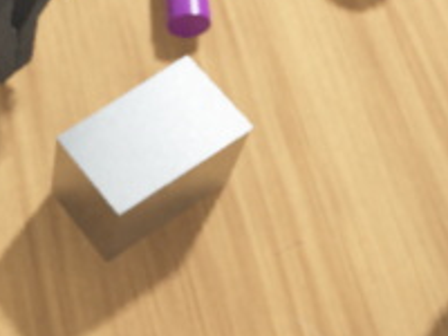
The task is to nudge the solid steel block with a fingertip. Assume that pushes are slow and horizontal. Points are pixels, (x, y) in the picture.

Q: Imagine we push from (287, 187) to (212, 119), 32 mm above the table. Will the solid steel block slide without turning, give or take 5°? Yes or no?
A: No
